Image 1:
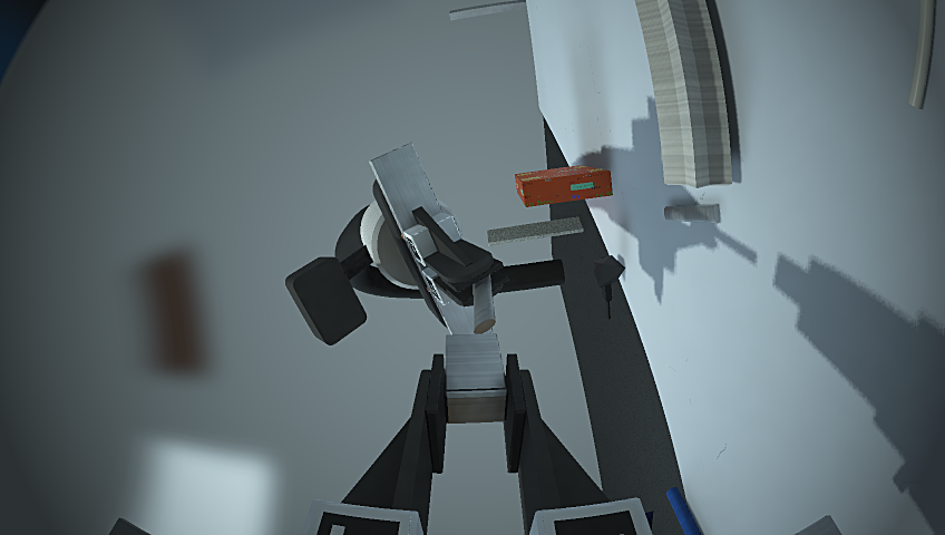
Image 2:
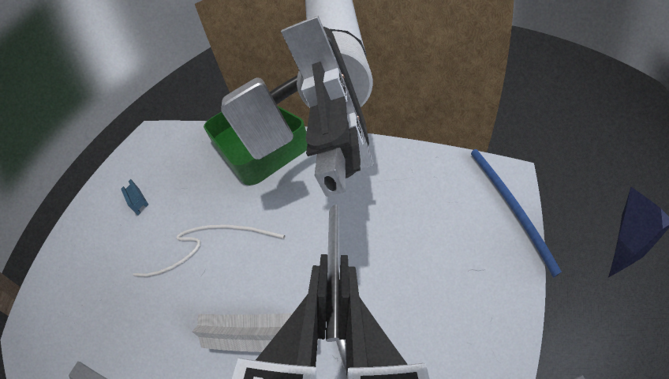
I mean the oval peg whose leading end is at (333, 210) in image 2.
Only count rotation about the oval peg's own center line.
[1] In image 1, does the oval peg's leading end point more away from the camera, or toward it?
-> toward
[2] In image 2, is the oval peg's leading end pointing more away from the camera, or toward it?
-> away
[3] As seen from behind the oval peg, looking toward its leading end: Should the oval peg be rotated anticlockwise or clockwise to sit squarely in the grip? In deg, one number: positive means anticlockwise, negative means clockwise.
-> 16.4
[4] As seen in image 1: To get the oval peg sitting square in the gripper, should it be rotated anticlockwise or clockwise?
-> clockwise
